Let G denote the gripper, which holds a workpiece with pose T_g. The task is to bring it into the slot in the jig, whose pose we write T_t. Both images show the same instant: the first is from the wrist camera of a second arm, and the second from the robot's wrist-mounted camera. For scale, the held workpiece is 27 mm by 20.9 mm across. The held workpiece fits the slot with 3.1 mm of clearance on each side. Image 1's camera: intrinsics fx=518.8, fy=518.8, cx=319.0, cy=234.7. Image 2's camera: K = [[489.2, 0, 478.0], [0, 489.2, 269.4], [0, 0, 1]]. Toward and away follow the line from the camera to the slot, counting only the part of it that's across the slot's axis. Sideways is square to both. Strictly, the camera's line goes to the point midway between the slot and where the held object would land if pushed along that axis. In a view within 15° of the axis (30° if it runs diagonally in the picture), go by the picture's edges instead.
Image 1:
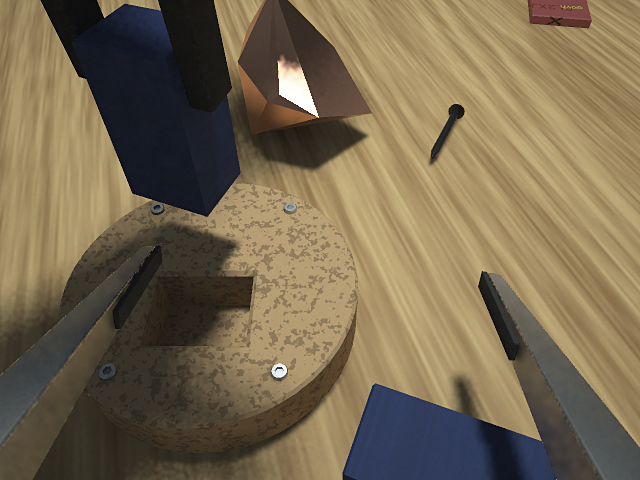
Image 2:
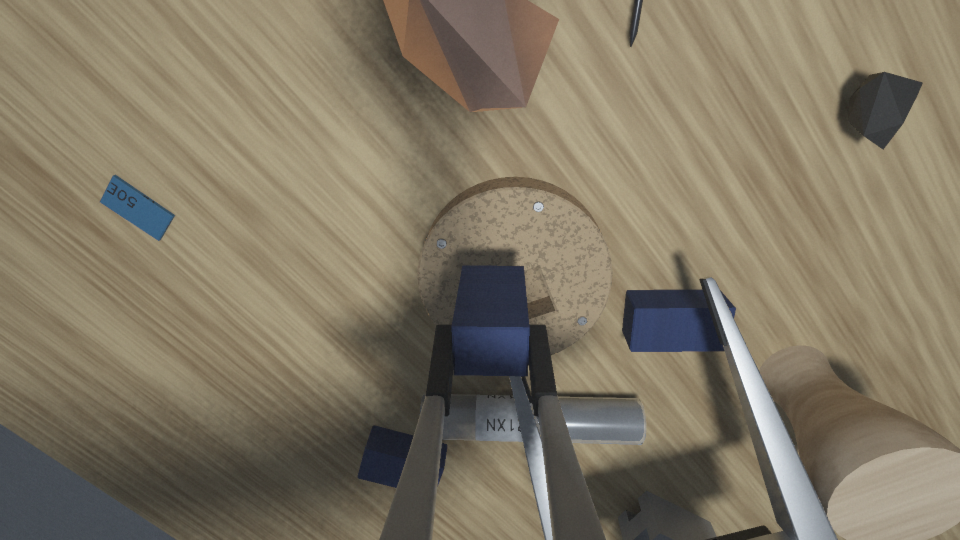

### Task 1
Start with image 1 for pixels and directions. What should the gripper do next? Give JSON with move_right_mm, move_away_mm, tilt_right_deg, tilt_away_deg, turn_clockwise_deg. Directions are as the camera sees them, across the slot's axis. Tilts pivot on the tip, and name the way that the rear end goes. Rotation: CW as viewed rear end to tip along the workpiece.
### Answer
{"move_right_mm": -8.0, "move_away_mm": -25.2, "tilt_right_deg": 0, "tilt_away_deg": 0, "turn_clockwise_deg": -22}
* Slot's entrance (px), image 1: (198, 307)
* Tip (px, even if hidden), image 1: (188, 184)
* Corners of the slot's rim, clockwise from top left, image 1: (157, 274), (253, 273), (245, 343), (138, 343)
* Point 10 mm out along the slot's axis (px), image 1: (192, 289)
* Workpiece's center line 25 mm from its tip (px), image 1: (169, 119)
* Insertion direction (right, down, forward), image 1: [0.02, 0.66, 0.75]
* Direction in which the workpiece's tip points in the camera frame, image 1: [0.02, 0.66, 0.75]
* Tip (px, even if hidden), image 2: (493, 286)
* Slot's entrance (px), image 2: (516, 300)
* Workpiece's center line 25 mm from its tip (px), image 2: (491, 314)
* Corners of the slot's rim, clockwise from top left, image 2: (477, 289), (538, 268), (555, 311), (497, 331)
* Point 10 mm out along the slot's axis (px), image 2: (517, 310)
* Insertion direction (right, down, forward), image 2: [0.05, -0.42, 0.91]
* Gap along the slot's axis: 30 mm
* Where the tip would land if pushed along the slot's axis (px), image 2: (494, 259)
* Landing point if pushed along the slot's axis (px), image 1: (205, 245)
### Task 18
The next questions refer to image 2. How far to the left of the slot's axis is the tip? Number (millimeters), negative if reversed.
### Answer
+11
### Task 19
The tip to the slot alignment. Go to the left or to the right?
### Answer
Right
